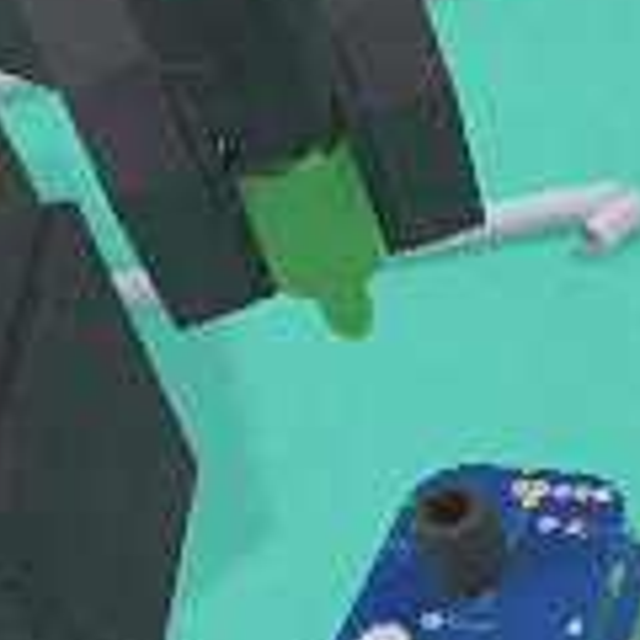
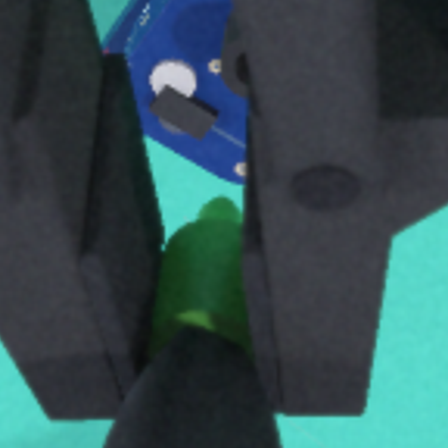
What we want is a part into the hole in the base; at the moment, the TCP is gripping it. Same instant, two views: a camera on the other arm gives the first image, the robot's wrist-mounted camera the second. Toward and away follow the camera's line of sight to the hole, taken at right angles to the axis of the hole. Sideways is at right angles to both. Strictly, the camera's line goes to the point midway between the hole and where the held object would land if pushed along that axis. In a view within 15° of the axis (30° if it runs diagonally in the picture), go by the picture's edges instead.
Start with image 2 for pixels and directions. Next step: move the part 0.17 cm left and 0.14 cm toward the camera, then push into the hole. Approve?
Not yet. That move goes the wrong way. Shift the part 0.17 cm right and 0.14 cm toward the camera. Then slide it straight in.
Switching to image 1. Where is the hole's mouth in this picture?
(447, 507)
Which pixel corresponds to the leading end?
(355, 330)
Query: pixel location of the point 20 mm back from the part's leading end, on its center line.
(290, 160)
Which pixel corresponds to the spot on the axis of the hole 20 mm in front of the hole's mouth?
(393, 369)
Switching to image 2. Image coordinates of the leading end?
(221, 206)
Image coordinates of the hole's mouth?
(255, 68)
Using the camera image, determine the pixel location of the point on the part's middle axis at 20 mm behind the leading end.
(206, 336)
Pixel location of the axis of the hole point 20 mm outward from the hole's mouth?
(243, 161)
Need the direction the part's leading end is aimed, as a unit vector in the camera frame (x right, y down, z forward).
[-0.03, -0.63, 0.78]
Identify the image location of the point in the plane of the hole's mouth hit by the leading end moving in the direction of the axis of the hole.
(240, 76)
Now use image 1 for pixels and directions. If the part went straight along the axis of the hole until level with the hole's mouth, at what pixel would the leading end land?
(433, 520)
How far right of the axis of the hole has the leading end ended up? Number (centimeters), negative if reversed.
-0.19
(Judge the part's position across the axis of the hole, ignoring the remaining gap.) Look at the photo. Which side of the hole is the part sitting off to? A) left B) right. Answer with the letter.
A
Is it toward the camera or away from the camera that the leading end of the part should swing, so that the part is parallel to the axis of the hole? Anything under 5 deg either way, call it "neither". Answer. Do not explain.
neither
